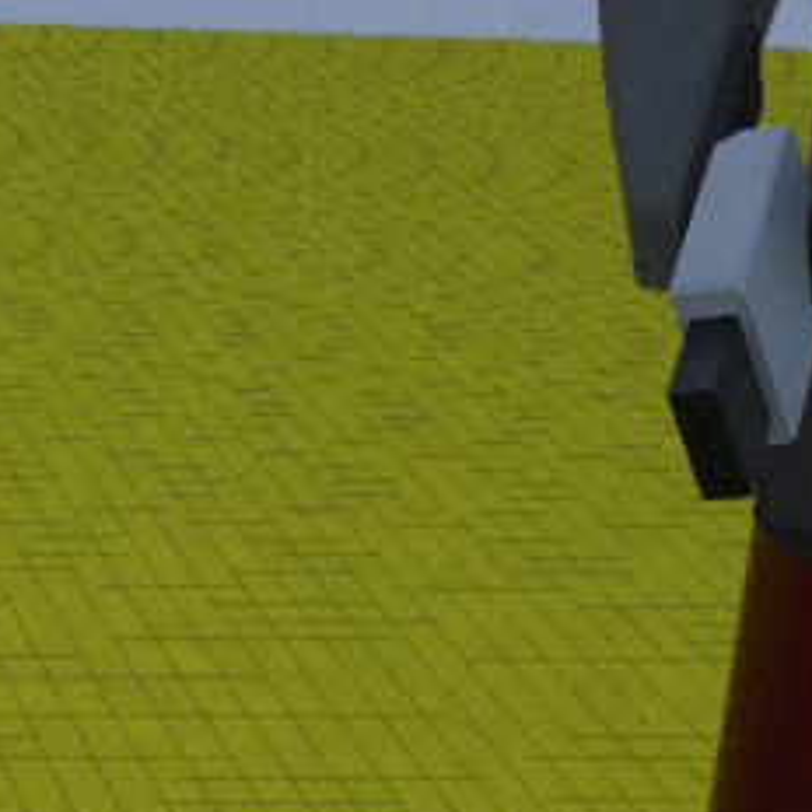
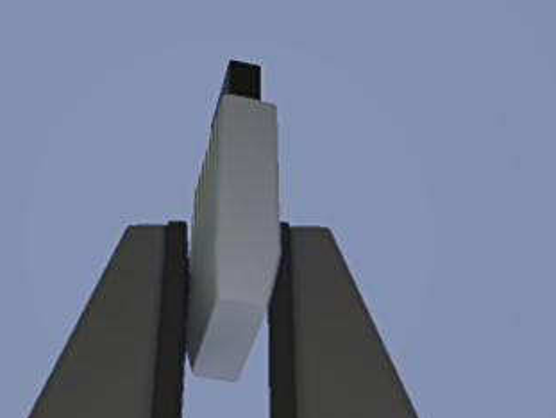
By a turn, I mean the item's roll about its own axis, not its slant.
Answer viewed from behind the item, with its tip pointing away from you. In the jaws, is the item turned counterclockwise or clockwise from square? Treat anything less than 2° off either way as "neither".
clockwise

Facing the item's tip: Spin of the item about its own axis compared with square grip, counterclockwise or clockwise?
counterclockwise
